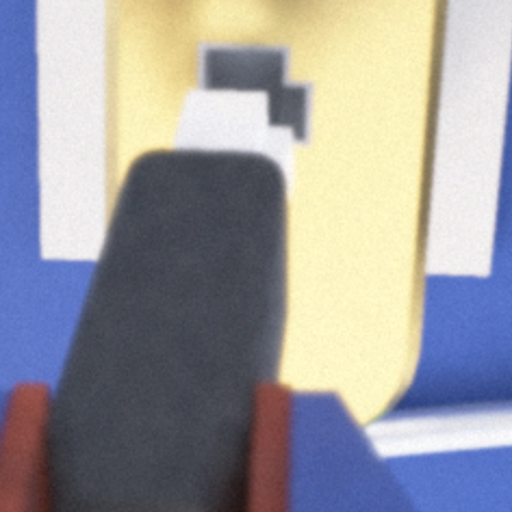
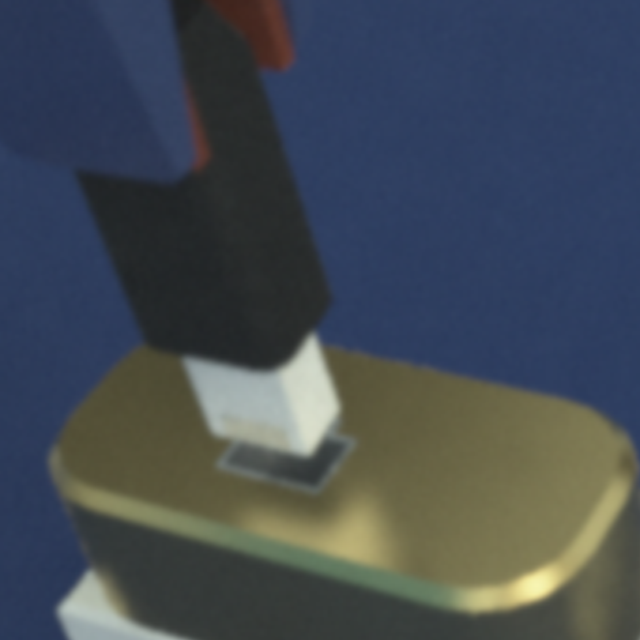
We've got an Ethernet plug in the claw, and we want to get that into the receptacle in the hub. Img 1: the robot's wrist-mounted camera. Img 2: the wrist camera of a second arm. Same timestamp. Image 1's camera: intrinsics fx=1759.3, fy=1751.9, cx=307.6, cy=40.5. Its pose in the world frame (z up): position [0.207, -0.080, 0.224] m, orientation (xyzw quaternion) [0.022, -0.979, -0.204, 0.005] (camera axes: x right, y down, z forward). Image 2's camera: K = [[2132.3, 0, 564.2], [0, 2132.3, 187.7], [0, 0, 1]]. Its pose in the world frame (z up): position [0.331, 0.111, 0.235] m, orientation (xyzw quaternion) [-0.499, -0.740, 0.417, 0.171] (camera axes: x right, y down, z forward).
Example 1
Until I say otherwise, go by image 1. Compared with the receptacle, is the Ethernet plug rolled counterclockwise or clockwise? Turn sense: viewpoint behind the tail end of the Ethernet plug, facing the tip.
Counterclockwise
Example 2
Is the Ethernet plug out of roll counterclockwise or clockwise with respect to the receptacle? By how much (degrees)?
3° counterclockwise
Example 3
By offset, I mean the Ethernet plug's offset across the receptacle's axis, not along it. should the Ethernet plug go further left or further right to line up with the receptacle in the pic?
further right
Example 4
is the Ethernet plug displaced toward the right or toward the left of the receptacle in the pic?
toward the left
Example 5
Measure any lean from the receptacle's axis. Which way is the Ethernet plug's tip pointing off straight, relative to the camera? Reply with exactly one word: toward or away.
toward
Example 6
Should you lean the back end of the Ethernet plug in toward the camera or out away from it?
toward
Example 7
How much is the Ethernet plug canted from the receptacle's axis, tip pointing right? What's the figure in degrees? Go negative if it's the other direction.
3
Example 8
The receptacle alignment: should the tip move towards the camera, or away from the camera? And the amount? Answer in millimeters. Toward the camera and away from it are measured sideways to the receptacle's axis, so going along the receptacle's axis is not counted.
1.1 mm towards
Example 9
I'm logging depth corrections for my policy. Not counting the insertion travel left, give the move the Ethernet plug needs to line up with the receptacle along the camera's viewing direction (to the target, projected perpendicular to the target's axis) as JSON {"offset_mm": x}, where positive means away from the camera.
{"offset_mm": -1.1}
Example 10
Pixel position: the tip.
(228, 150)
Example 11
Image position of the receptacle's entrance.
(242, 111)
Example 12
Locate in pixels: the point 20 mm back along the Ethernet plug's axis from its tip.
(201, 277)
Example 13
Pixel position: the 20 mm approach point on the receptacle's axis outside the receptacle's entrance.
(233, 222)
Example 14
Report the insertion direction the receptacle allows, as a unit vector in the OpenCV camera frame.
[0.00, -0.40, 0.92]
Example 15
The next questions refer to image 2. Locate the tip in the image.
(276, 423)
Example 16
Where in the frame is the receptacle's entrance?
(286, 453)
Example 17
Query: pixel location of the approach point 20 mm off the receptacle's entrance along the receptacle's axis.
(238, 311)
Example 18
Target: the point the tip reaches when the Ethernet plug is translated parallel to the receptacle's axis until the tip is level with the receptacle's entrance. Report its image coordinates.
(289, 462)
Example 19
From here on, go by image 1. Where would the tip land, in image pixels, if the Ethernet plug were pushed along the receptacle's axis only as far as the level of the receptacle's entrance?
(231, 121)
